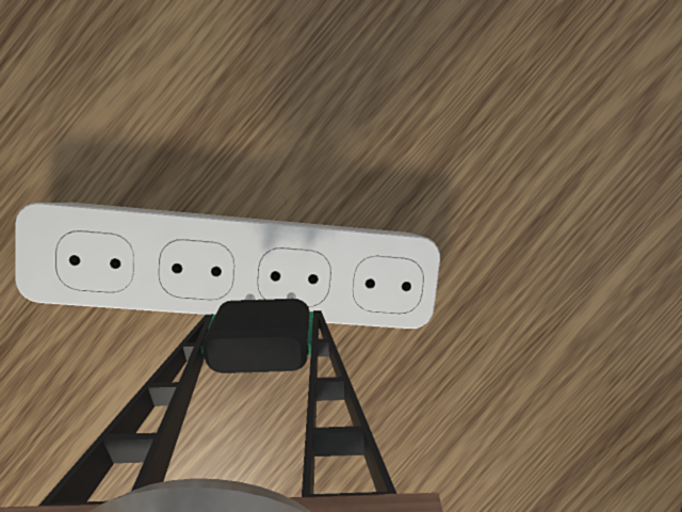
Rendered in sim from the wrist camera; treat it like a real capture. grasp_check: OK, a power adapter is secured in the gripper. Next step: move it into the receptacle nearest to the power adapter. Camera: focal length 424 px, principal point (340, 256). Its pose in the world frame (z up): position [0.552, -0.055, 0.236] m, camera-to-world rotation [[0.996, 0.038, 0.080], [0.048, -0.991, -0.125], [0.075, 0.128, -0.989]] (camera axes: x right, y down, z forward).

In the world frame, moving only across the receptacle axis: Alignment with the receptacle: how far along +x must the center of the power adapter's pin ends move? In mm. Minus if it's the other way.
9.9
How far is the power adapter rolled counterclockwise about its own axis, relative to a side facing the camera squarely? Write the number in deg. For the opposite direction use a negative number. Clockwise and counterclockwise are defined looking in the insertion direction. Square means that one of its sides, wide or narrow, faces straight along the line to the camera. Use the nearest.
19
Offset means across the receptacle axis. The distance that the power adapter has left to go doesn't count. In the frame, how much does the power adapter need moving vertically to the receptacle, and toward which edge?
5.5 mm, toward the top edge
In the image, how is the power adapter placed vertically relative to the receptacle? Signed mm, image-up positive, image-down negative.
-5.5 mm
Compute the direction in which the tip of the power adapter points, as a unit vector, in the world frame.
[0.04, 0.26, -0.96]
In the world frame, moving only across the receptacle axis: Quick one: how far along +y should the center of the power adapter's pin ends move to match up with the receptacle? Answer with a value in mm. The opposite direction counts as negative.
6.0
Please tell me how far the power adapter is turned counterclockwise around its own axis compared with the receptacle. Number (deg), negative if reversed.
8
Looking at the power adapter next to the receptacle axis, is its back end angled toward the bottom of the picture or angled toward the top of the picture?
Down
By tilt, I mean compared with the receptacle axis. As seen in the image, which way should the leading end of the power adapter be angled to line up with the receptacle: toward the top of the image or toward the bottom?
bottom
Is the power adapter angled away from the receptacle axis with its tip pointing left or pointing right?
Right
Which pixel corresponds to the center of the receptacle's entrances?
(294, 277)
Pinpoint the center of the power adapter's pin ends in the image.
(271, 296)
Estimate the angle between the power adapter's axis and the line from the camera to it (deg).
29
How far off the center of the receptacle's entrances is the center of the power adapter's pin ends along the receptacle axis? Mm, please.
Unclear from nearly end-on: roughly 0 to 22 mm. A look from the side would help.
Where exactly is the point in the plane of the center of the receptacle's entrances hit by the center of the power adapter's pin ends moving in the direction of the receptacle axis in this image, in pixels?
(274, 288)
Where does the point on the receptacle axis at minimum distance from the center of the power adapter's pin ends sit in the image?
(293, 284)
